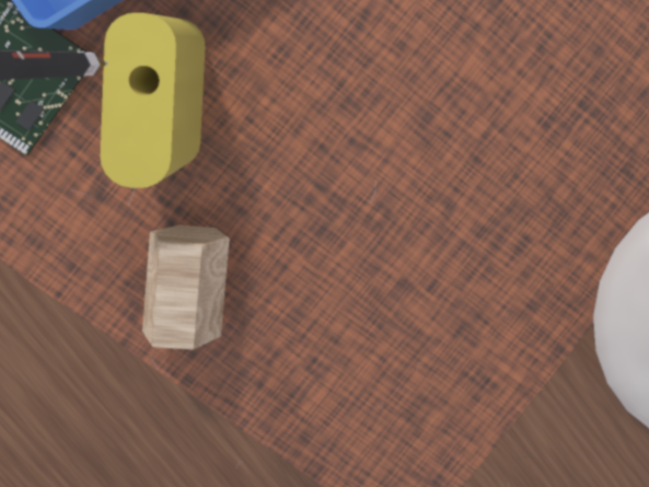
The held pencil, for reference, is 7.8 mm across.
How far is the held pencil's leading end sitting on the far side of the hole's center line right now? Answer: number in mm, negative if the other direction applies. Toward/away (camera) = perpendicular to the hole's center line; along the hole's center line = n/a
1
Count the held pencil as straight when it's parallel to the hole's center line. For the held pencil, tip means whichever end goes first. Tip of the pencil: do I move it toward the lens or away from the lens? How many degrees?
Away from the lens, 3°
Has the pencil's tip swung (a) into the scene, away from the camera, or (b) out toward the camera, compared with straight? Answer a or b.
b
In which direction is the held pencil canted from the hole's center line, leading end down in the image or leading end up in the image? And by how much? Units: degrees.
down, 1°
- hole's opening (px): (144, 80)
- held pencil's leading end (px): (106, 63)
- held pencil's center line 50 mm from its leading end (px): (23, 64)
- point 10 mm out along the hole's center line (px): (135, 81)
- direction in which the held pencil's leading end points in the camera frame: [-0.03, -0.06, 1.00]
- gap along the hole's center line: 31 mm
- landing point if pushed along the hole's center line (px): (137, 61)
